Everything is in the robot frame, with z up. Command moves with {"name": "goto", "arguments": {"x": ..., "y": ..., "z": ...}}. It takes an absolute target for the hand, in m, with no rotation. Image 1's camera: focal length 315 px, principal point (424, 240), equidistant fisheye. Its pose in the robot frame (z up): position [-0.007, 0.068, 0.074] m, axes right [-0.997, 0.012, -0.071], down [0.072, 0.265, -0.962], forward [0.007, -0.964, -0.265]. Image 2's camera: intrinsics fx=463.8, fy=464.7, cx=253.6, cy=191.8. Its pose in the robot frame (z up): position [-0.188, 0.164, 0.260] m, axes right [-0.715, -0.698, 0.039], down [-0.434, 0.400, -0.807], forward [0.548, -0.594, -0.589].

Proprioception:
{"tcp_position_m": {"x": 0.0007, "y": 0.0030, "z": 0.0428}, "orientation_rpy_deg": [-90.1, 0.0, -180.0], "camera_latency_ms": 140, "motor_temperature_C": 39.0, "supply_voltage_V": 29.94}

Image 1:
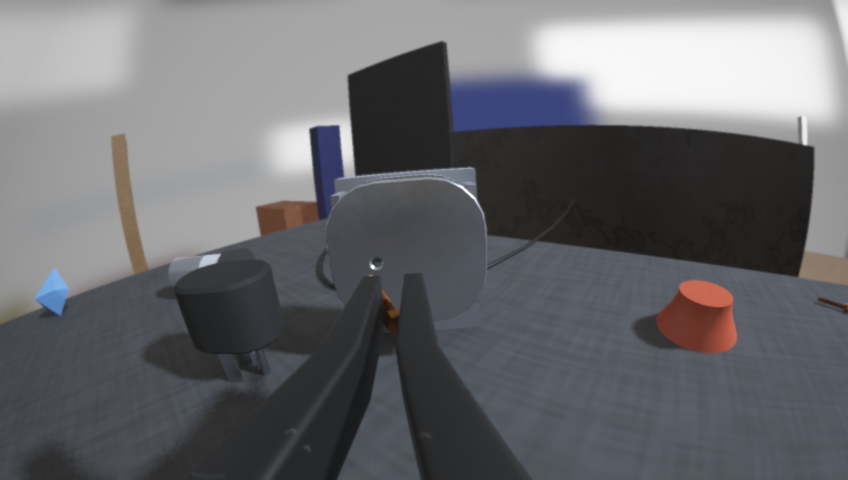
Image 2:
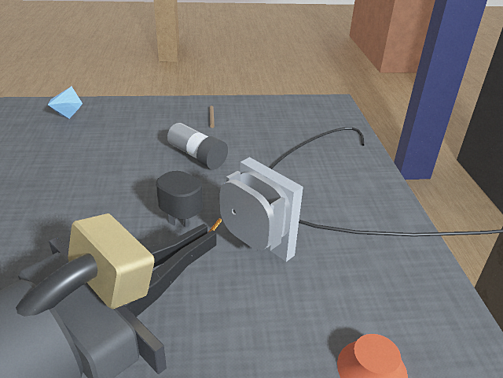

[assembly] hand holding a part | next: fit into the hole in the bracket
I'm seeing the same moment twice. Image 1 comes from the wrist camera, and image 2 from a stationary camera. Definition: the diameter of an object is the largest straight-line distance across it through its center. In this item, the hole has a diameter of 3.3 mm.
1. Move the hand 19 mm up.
{"name": "goto", "arguments": {"x": 0.0007, "y": 0.0030, "z": 0.0618}}
